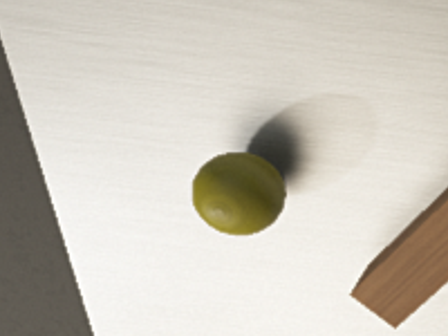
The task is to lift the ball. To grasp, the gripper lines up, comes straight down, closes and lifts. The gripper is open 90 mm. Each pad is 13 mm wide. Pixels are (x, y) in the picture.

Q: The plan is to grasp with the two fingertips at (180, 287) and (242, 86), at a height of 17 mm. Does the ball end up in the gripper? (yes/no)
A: yes
